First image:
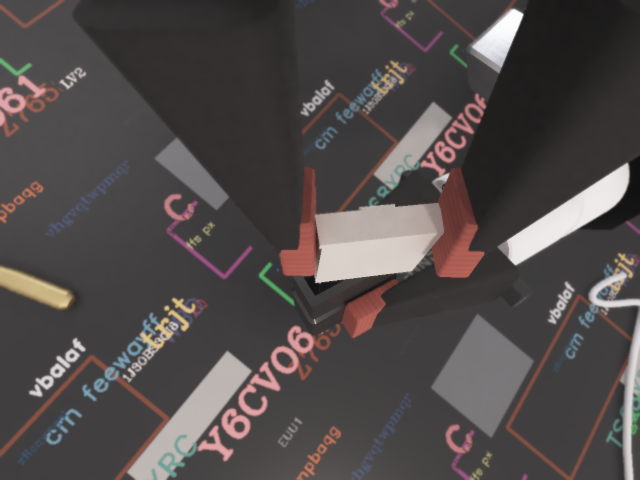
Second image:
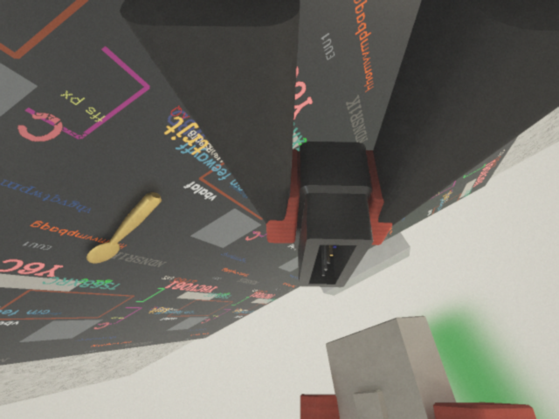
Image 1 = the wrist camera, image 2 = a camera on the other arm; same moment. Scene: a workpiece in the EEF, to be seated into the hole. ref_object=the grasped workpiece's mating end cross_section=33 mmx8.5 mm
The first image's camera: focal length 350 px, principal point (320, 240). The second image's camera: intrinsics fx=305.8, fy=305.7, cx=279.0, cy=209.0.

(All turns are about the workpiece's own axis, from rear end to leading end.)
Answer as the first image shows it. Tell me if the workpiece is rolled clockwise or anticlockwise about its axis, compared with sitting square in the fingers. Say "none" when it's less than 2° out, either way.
anticlockwise
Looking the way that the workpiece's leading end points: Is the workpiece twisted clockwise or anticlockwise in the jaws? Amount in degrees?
anticlockwise, 10°
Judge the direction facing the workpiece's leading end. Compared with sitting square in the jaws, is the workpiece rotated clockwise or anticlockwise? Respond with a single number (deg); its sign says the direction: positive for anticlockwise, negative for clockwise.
-10
